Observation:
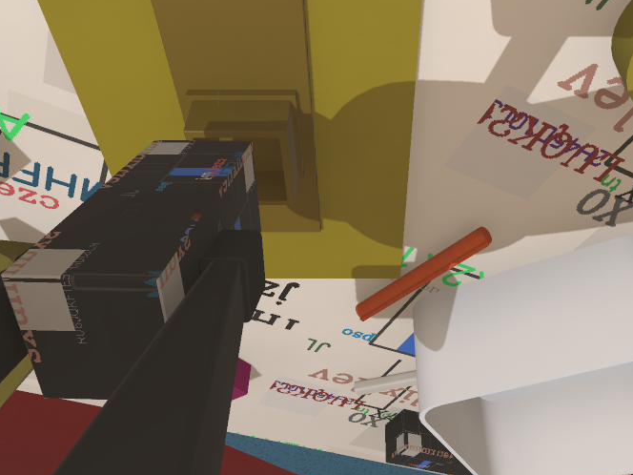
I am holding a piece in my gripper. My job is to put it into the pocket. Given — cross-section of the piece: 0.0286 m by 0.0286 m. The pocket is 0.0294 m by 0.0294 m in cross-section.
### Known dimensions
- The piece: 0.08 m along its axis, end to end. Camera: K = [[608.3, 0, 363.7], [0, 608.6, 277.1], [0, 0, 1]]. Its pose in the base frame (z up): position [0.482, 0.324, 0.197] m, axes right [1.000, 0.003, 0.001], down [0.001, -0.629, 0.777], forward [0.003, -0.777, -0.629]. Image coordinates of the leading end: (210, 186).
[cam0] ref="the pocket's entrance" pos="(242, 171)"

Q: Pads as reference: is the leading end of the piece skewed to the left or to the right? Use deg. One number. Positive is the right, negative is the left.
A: 1
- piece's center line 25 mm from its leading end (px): (185, 221)

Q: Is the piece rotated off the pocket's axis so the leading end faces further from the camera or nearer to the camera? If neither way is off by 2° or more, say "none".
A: further

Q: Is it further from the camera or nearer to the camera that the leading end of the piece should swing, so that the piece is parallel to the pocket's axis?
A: nearer

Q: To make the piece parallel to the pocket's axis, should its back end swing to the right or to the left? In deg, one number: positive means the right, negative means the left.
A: 9

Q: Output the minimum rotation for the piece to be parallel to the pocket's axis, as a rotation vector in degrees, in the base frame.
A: [21, 3, 0]
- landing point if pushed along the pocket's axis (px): (224, 123)

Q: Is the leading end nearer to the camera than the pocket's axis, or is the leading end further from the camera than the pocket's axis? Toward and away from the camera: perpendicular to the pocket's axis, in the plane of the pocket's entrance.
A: nearer

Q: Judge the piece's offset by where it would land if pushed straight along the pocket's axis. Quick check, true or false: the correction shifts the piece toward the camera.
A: False
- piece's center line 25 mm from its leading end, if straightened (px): (195, 248)
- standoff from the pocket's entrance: 0.0306 m

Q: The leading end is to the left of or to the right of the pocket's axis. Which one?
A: left

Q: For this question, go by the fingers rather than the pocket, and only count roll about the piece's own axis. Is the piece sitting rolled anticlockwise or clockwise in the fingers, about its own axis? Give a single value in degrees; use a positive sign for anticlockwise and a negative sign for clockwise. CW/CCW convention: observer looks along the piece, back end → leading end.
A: 0
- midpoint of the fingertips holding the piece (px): (162, 259)
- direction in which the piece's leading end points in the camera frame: [0.05, -0.50, 0.87]
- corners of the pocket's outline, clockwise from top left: (192, 137), (279, 138), (287, 200), (209, 200)
